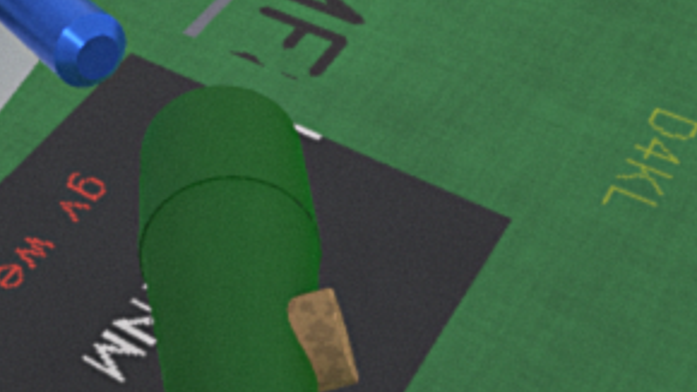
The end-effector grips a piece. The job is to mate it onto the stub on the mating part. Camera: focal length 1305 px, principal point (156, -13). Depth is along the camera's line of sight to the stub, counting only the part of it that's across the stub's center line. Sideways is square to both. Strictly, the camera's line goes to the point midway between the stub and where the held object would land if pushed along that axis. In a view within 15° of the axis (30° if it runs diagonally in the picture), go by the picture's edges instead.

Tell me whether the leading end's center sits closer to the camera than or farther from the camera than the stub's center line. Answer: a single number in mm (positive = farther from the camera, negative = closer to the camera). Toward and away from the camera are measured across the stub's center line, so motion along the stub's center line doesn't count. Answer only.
4
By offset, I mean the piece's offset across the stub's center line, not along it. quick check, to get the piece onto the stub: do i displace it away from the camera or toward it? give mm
toward the camera, 4 mm
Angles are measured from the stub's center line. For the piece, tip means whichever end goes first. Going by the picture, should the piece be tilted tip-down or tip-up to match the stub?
tip-down
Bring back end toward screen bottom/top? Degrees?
Toward screen top, 21°
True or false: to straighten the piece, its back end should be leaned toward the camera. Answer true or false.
false
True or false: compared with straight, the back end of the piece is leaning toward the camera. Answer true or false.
true
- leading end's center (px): (221, 155)
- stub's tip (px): (97, 57)
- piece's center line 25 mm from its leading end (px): (241, 384)
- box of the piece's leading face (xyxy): [140, 83, 300, 223]
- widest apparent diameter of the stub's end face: 48 px
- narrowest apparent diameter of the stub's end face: 38 px
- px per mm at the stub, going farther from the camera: 10.1
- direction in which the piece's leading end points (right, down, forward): [0.00, -0.39, 0.92]
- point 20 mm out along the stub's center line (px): (232, 171)
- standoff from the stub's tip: 14 mm
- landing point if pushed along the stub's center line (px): (132, 80)
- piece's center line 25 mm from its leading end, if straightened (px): (450, 347)
